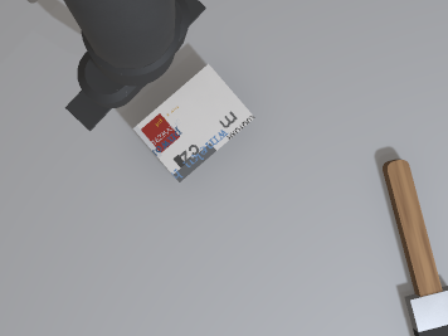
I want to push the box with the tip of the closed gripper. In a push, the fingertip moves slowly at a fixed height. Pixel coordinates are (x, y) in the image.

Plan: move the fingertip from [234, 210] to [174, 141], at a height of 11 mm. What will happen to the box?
It slides, and turns clockwise by about 35° (seen from above).
